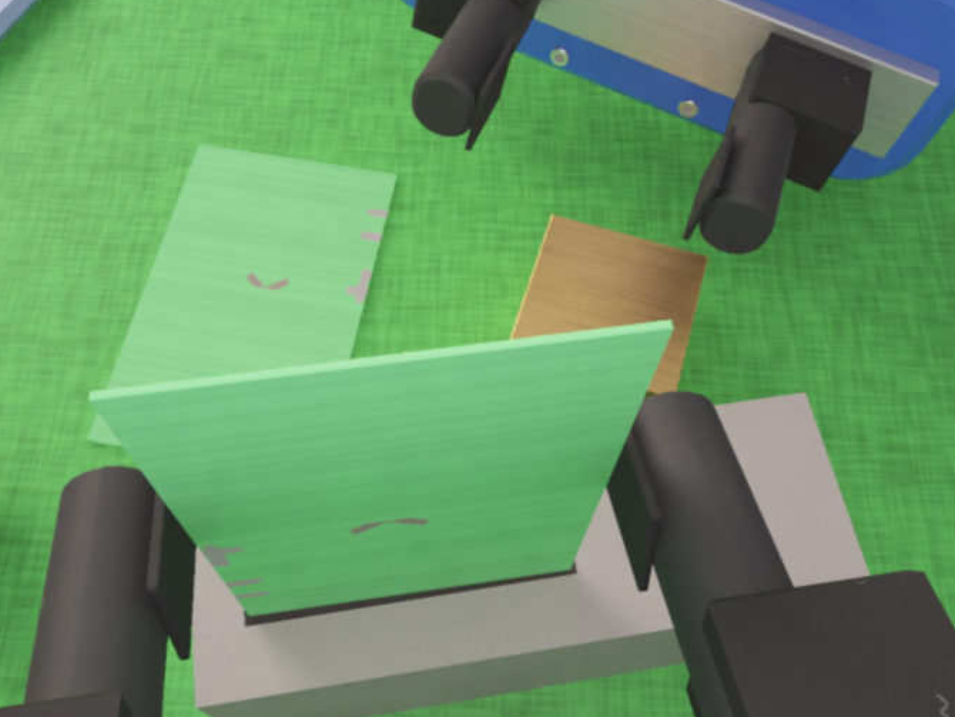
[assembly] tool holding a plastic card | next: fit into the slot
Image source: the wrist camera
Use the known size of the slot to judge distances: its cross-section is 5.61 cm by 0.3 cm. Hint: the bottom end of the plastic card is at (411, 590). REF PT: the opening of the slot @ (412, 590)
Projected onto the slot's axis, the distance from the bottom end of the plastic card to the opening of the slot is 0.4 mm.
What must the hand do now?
It's lined up and straight, so push it straight in.
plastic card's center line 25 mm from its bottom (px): (407, 547)
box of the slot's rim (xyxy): [243, 556, 577, 627]
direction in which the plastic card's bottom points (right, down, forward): [-0.02, 0.48, 0.88]
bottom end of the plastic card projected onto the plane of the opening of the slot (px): (411, 590)
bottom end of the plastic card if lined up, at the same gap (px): (412, 590)
